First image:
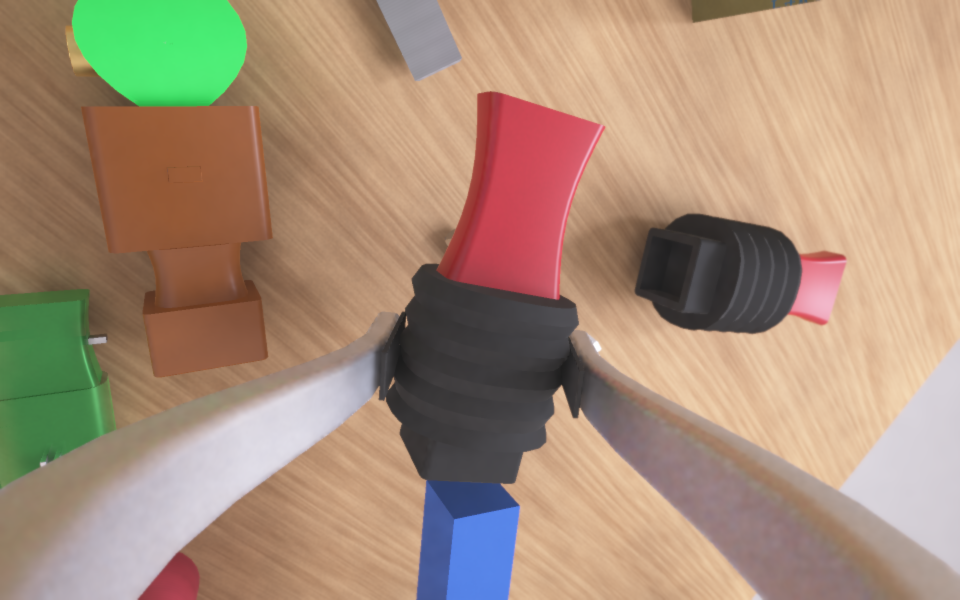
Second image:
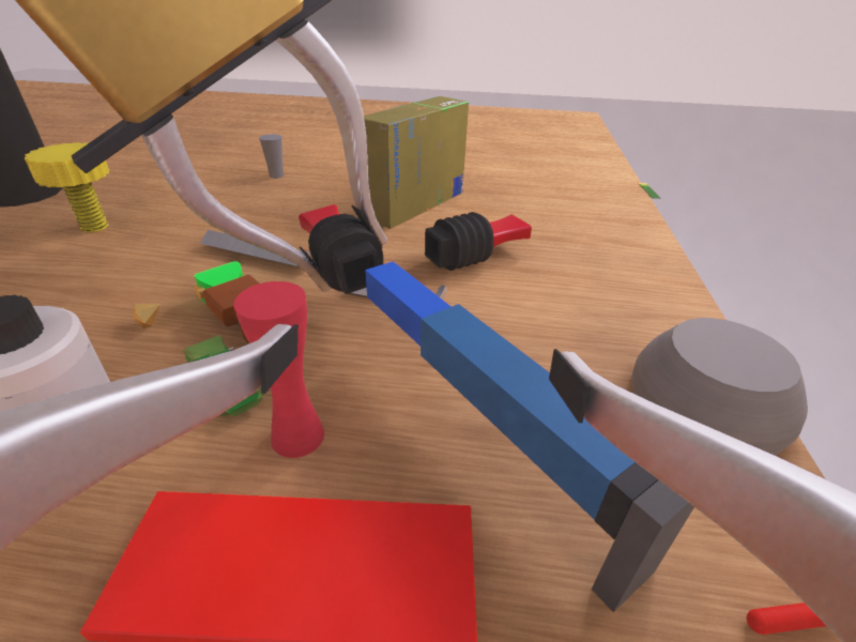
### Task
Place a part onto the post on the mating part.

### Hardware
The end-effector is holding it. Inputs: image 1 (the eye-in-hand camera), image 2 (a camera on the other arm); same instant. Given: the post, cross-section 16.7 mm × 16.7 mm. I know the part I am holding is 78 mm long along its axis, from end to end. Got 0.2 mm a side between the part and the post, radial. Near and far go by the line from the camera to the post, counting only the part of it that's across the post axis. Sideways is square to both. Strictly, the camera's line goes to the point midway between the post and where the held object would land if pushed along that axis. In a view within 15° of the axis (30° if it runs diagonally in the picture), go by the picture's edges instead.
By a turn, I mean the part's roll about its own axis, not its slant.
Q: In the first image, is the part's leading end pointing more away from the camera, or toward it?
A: Away
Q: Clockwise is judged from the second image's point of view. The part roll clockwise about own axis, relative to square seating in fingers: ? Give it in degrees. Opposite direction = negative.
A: +20
